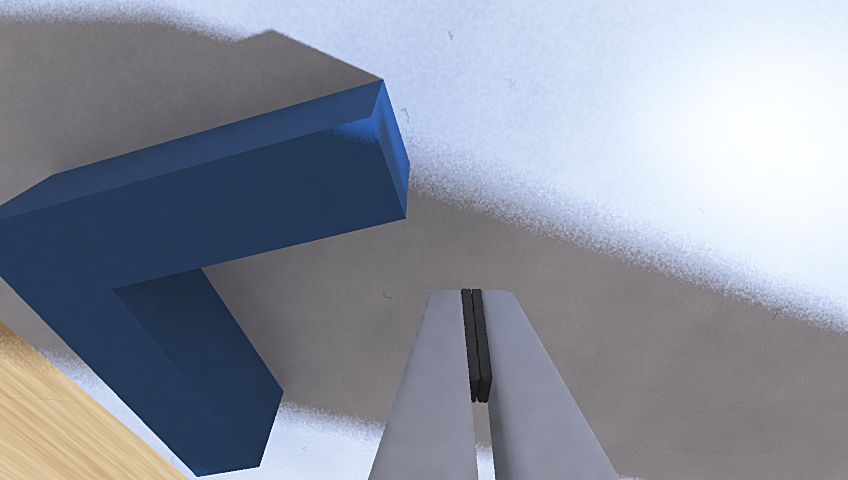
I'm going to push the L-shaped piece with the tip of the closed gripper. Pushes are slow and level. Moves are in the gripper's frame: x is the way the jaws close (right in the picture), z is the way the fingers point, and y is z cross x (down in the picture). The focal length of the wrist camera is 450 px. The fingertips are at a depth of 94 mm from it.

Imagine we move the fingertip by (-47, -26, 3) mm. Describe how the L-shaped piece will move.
It slides, and turns counterclockwise by about 25° (seen from above).
